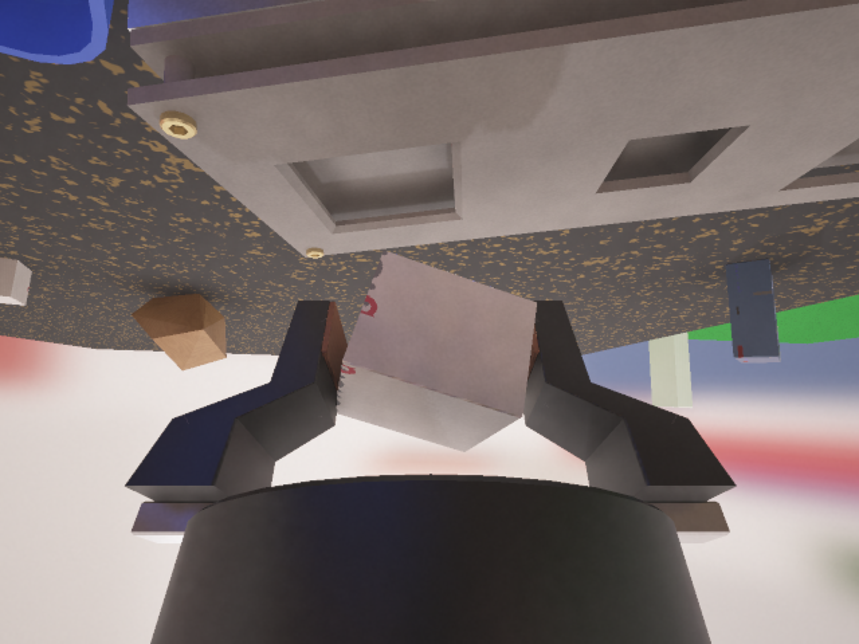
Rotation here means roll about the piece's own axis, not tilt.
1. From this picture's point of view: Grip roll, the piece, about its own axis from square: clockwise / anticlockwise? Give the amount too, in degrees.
clockwise, 14°

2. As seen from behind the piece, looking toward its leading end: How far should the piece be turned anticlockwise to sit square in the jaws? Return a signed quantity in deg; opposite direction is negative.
14
